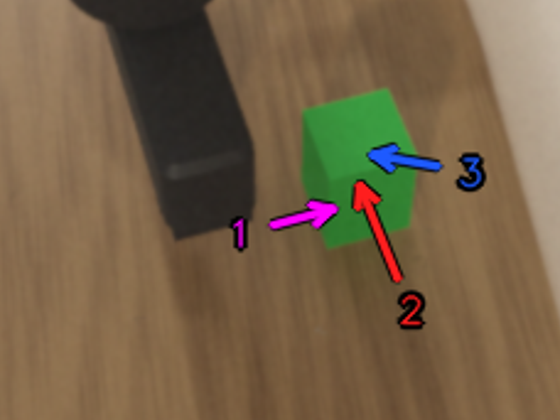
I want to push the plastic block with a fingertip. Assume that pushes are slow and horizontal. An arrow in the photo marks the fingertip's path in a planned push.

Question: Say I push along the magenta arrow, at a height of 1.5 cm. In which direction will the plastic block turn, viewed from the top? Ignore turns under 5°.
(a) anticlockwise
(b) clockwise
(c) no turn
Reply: a
